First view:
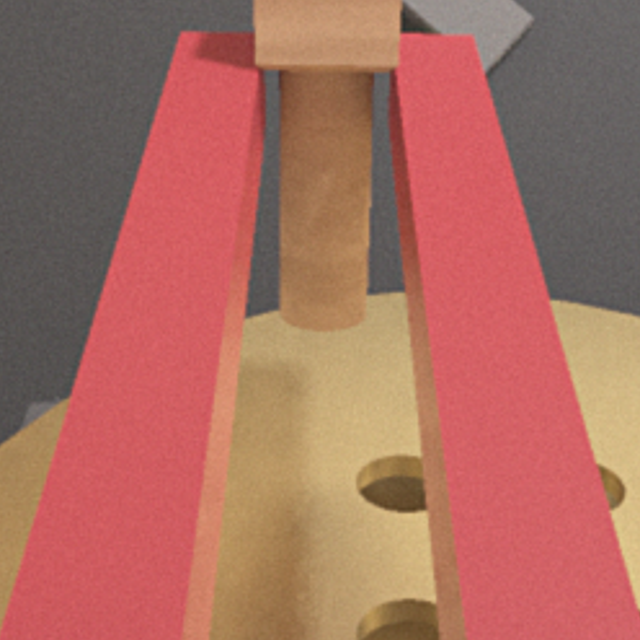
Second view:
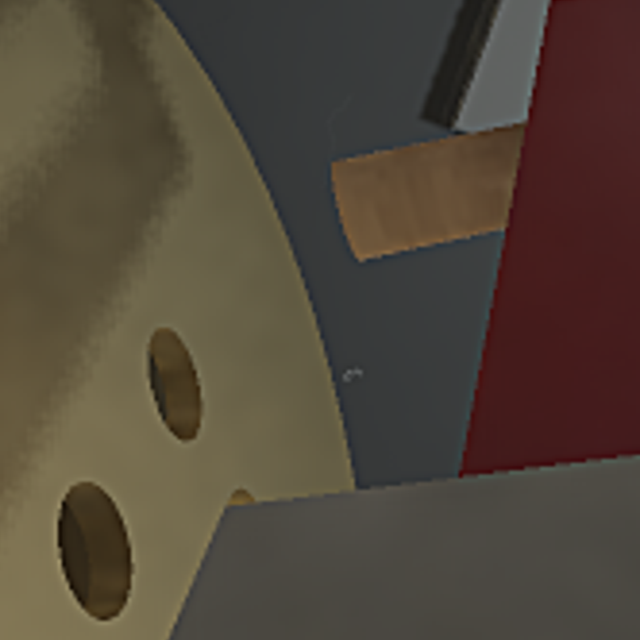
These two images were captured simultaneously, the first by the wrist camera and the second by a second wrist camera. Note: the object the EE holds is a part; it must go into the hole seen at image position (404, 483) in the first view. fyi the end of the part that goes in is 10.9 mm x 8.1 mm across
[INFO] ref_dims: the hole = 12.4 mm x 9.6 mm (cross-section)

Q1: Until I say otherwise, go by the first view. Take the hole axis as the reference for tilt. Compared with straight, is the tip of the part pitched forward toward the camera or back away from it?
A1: The tip is pitched forward toward the camera.

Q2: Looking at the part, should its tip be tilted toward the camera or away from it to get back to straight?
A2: away

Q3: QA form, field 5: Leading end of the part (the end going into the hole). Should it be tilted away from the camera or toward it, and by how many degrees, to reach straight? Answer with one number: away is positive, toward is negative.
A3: 5.6°

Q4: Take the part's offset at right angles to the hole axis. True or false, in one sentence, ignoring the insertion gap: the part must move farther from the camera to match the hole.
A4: False, it must not move farther from the camera.

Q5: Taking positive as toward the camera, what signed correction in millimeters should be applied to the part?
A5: +9 mm

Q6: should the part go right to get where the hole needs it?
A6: yes
